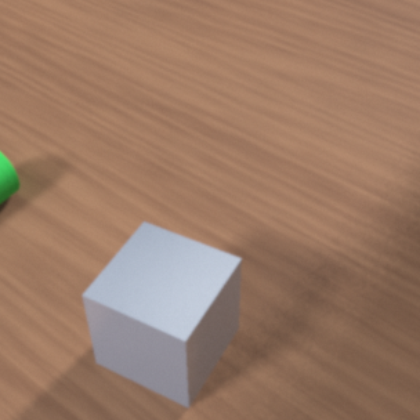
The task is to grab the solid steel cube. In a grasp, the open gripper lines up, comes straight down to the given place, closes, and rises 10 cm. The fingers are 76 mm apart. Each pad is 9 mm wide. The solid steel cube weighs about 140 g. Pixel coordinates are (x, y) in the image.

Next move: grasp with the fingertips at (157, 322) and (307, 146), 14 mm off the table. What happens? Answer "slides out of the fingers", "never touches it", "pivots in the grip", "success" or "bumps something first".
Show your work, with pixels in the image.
Way in: a finger hits the solid steel cube at (136, 281).
Answer: bumps something first
